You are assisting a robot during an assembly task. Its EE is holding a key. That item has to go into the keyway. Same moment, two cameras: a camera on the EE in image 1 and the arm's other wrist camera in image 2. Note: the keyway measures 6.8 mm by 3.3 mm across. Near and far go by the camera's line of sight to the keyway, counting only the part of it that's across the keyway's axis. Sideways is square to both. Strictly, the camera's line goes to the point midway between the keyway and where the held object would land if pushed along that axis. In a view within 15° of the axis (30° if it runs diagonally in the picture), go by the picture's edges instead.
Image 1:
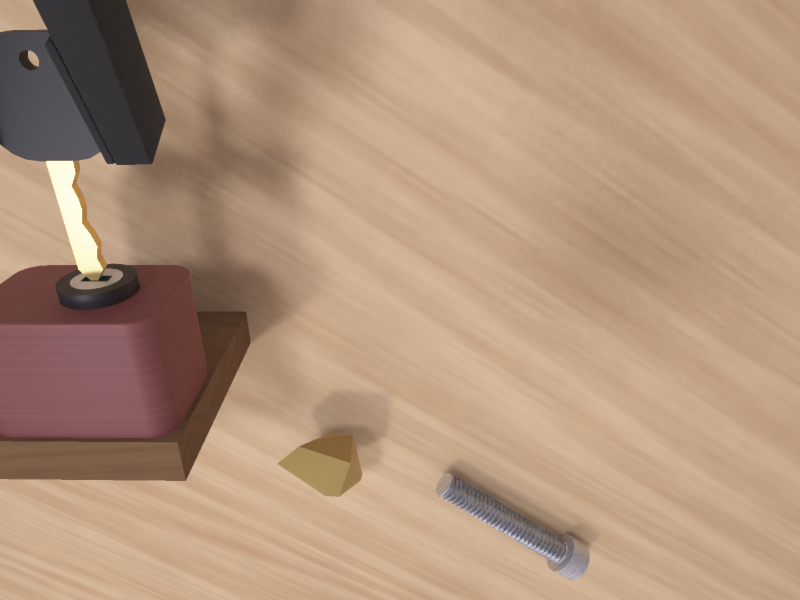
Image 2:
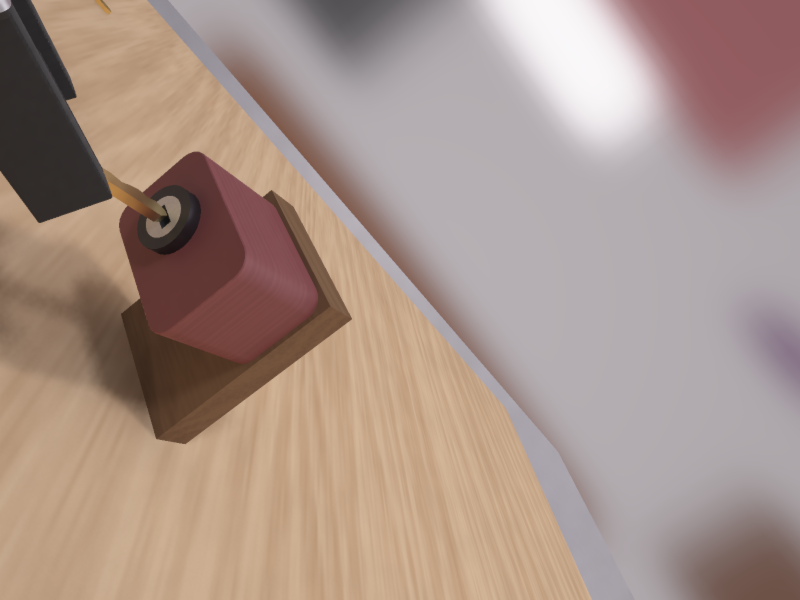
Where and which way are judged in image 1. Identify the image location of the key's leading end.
(96, 277)
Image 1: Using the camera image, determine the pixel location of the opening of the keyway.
(96, 278)
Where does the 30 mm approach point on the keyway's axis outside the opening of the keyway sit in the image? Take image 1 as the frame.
(66, 158)
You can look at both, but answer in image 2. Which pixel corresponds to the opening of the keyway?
(163, 216)
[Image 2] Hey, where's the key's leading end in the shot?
(162, 216)
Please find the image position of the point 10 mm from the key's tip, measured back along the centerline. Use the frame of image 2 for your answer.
(134, 197)
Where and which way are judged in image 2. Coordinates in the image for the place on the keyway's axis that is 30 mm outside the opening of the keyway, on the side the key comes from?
(63, 159)
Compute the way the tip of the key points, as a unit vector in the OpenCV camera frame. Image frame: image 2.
[0.39, 0.35, 0.85]
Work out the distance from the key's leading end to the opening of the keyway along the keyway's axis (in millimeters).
0.2
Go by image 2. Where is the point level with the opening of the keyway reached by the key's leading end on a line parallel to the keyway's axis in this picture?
(163, 216)
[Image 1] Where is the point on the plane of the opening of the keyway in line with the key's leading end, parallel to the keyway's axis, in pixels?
(96, 278)
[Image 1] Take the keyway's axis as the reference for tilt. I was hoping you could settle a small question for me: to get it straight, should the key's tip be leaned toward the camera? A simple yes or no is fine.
Yes
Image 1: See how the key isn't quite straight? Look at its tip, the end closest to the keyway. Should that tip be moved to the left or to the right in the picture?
Left
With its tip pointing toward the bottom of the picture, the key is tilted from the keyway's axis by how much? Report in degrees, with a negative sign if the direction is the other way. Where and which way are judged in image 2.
+3
